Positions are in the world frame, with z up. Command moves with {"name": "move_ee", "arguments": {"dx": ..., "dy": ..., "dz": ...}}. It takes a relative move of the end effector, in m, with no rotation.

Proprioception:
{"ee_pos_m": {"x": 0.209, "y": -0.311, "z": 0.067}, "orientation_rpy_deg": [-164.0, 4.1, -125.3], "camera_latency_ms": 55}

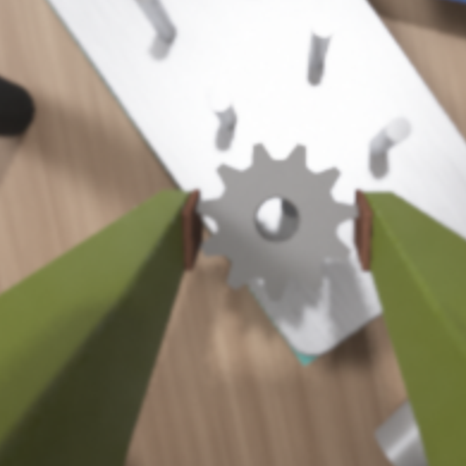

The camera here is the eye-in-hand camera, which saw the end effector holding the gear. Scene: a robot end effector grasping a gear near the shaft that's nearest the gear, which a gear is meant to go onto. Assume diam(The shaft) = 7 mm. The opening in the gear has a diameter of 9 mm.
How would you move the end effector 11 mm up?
{"name": "move_ee", "arguments": {"dx": 0.000, "dy": 0.000, "dz": 0.011}}
